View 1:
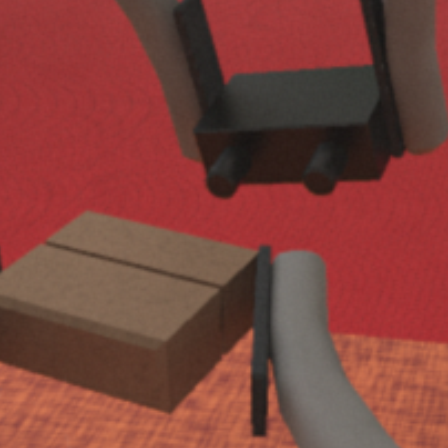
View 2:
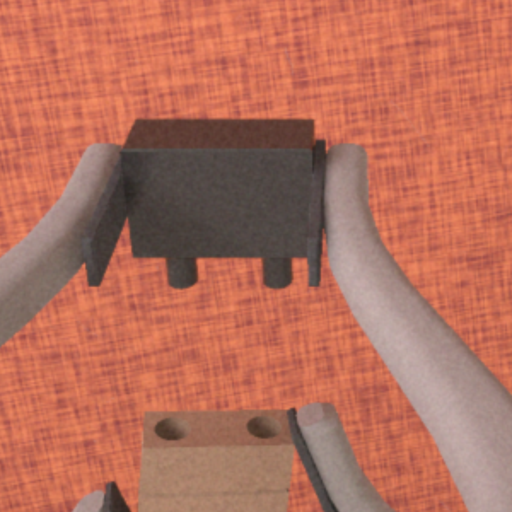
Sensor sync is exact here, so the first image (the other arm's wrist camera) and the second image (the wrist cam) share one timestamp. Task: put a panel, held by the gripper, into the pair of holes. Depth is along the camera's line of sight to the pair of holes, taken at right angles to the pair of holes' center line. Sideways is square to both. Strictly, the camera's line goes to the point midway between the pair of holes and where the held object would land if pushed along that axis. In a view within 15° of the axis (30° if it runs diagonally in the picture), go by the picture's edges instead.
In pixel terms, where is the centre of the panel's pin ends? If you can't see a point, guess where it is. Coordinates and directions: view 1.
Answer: [267, 185]
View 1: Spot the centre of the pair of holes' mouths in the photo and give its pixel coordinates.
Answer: [172, 263]
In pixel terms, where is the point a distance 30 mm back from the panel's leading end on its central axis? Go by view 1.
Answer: [318, 98]
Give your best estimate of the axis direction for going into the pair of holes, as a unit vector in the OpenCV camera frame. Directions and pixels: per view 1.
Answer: [-0.43, 0.38, -0.82]
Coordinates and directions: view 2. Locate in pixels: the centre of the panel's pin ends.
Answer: [230, 282]
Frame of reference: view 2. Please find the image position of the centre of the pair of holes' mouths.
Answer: [218, 427]
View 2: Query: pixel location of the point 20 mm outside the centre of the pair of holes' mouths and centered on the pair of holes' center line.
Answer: [227, 336]
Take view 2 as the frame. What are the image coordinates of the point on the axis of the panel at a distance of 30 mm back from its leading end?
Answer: [220, 139]
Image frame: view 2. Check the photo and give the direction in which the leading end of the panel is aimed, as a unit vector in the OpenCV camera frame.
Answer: [-0.01, 0.91, 0.42]
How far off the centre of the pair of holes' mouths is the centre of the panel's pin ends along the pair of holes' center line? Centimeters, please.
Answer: 3.1 cm
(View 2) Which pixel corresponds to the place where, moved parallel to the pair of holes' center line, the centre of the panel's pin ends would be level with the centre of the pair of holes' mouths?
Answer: [216, 424]
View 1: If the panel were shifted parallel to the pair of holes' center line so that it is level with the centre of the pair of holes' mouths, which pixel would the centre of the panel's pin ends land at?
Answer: [170, 270]
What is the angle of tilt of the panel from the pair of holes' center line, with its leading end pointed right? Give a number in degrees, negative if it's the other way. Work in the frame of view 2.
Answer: +8
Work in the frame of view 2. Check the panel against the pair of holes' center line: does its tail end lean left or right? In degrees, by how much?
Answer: left, 8 degrees
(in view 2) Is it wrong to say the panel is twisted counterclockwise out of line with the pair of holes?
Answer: Yes
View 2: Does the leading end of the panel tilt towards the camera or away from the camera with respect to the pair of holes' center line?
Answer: away
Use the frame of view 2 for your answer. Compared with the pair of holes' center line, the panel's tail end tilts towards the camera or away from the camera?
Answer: towards
